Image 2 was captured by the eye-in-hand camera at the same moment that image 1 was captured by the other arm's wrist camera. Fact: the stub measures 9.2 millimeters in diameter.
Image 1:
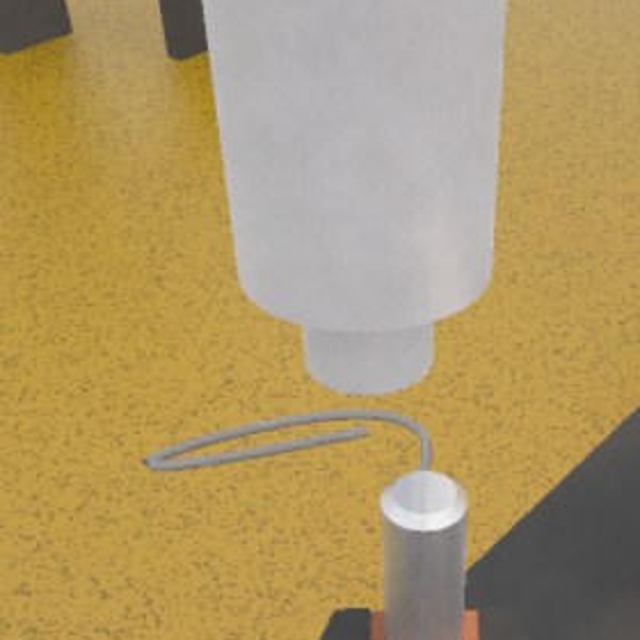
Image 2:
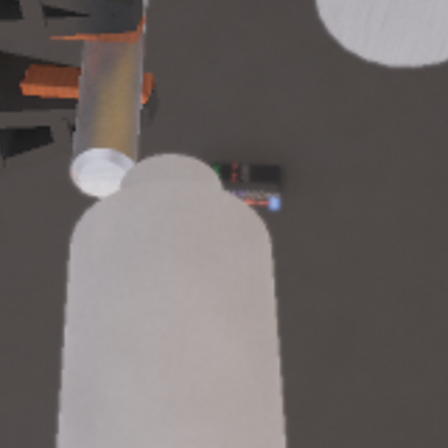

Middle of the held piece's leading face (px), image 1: x=369, y=361
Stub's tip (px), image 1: x=424, y=492
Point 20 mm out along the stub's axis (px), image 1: x=424, y=327
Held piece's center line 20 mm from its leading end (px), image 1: x=362, y=177
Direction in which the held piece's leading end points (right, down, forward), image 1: [0.00, 0.76, 0.65]
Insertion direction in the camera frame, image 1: [0.00, 0.75, 0.66]
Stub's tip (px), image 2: x=103, y=179
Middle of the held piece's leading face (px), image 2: x=170, y=192
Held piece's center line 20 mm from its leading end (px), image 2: x=171, y=309
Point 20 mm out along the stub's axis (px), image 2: x=95, y=287
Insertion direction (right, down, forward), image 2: [0.01, -0.81, 0.59]
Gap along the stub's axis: 9.5 mm
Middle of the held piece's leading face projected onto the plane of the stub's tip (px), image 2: x=172, y=142
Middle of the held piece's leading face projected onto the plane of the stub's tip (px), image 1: x=372, y=431
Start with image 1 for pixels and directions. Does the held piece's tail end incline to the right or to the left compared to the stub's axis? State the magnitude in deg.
0 deg
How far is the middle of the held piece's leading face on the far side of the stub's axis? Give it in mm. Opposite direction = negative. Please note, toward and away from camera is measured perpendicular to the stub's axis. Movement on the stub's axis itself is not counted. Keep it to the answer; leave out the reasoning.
10.4
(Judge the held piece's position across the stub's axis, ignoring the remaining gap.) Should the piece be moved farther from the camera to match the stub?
No
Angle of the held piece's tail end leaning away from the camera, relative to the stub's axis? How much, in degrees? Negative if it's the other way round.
1
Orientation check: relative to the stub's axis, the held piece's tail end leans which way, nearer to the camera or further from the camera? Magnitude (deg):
Further, 1 deg
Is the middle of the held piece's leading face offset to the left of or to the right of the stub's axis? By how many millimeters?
Left, 5.4 mm
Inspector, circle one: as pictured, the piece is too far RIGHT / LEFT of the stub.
Left
